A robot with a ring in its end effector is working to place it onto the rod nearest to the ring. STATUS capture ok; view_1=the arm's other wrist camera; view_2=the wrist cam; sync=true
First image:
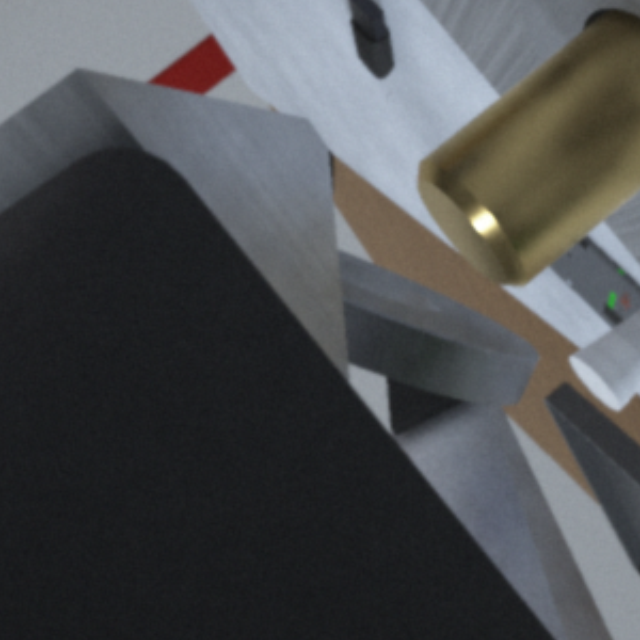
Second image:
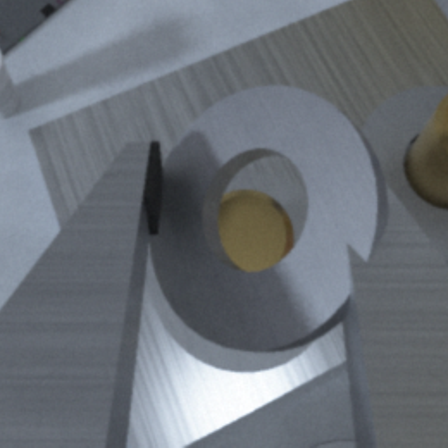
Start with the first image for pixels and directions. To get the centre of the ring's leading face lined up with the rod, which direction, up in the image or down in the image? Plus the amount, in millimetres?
Down, 4.7 mm
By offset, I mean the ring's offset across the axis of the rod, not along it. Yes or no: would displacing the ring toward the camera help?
No
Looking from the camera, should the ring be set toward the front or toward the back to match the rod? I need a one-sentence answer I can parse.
It should be set toward the back.
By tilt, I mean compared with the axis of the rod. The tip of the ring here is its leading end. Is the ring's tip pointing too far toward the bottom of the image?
No
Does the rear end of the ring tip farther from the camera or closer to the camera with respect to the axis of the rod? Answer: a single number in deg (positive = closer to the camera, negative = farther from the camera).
-13
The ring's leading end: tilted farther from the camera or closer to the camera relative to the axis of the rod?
Closer
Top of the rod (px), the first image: (460, 232)
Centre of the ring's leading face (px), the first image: (356, 274)
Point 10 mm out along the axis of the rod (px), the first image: (406, 277)
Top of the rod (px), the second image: (245, 235)
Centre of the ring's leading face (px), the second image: (267, 213)
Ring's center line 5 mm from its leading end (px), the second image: (256, 209)
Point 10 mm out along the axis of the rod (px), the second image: (245, 224)
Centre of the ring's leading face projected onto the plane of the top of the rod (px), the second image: (265, 230)
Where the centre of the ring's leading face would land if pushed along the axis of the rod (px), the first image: (440, 206)
